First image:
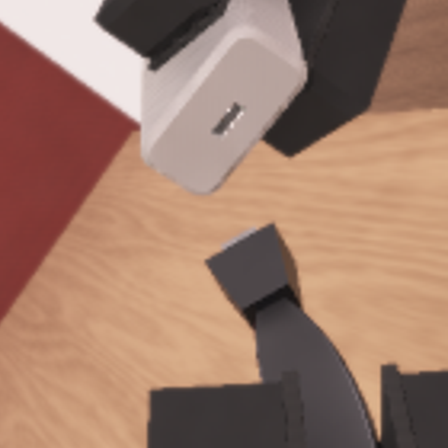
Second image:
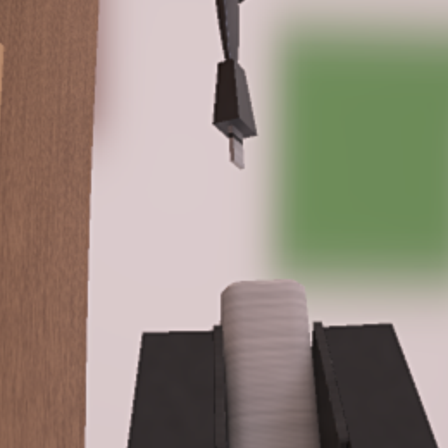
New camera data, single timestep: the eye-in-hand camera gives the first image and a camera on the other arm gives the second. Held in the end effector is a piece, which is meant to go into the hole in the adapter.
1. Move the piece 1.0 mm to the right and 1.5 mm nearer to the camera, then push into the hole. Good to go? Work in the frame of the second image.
Not yet. Tilt the piece's rear end 10.5° further from the camera, pivoting on its tip. Twist it 25.6° anticlockwise, as seen from its rear end. Then make that move, and guide it straight in.
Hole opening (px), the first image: [228, 120]
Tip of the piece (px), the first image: [239, 238]
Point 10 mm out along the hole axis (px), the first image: [232, 153]
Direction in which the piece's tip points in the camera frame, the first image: [-0.11, -0.25, 0.96]
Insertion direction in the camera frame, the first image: [-0.01, -0.40, 0.92]
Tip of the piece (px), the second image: [237, 165]
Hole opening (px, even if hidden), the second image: [254, 308]
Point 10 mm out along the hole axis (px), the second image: [250, 254]
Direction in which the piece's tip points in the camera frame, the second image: [0.02, 0.93, -0.38]
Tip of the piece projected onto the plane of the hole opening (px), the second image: [248, 312]
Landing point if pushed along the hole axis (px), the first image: [226, 132]

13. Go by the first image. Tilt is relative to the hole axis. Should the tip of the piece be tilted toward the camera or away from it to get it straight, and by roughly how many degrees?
Toward the camera, 8.0°

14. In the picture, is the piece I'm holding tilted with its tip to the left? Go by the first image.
Yes

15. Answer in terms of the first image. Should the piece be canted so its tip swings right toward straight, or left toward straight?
Right
